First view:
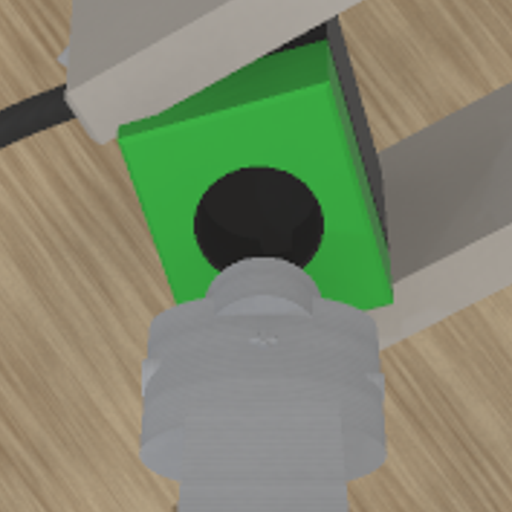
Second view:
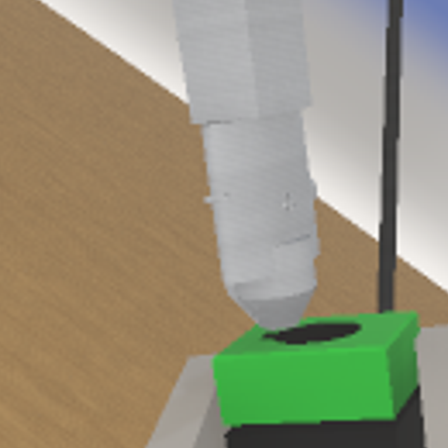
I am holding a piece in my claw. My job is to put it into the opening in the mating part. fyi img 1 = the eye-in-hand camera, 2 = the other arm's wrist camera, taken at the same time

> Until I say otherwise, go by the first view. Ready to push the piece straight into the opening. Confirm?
No. Turn the piece 16° counterclockwise, as seen from its tail end. Move the piece 4.6 mm towards the camera. Then guide it straight in.

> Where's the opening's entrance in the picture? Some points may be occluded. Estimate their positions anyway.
[258, 226]

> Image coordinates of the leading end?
[263, 283]

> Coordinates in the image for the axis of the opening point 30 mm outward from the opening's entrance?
[258, 441]

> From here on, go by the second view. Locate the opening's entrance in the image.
[317, 332]

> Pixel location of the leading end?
[281, 325]

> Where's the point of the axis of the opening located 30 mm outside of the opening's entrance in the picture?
[282, 64]

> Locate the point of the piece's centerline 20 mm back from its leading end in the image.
[257, 151]

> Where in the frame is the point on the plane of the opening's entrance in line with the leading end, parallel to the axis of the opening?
[282, 332]

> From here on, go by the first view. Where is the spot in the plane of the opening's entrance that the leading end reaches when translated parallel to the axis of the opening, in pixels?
[263, 278]
